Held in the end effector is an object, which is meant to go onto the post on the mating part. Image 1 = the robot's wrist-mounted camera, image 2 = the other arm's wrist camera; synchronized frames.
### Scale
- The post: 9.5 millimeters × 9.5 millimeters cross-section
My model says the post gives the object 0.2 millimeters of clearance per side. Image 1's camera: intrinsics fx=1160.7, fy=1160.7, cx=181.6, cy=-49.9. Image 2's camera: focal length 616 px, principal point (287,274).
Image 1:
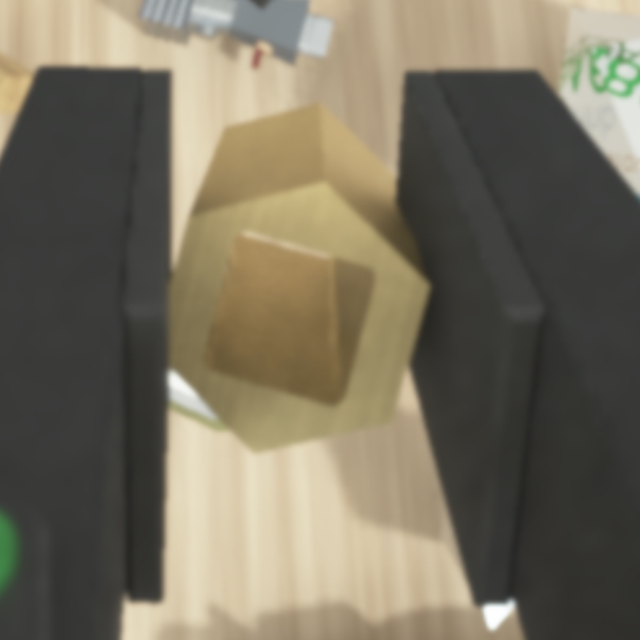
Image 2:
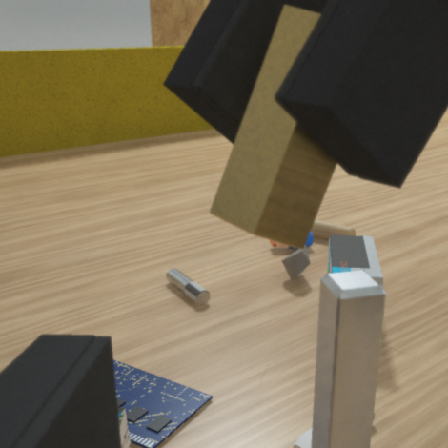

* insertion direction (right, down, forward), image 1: [0.04, 0.36, 0.93]
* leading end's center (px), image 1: (295,197)
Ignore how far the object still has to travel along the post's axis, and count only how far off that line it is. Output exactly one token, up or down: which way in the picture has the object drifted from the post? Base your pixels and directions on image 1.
up
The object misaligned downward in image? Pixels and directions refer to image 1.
No
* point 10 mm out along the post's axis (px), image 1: (189,350)
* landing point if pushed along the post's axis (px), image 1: (290,212)
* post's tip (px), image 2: (353,279)
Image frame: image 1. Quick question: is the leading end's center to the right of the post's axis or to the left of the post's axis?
right
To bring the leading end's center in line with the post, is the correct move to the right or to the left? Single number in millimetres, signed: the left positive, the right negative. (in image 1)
10.3
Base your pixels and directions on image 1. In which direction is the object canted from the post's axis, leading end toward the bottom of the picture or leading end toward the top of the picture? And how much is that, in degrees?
up, 23°
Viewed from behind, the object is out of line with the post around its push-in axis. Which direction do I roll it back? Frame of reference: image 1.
Clockwise
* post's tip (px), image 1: (193,354)
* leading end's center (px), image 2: (258,228)
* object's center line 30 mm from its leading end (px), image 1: (290,296)
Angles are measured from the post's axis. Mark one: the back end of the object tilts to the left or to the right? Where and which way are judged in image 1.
left
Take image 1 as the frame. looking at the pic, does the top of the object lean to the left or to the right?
left
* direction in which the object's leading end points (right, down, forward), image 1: [0.11, -0.03, 0.99]
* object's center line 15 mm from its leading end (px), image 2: (289,146)
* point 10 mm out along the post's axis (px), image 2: (357,227)
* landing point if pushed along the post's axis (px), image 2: (257,280)
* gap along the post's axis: 9.9 mm
